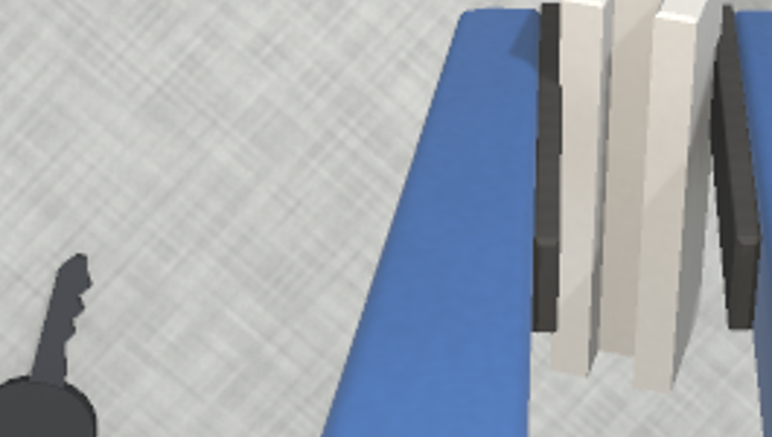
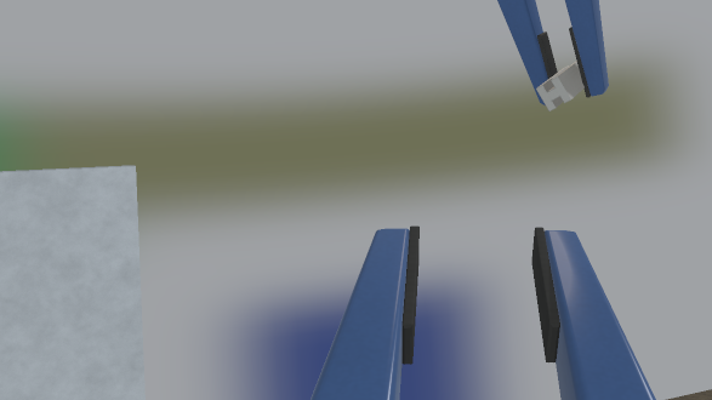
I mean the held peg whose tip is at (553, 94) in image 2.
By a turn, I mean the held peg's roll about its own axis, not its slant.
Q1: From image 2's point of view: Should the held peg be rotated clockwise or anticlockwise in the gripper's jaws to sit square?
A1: clockwise
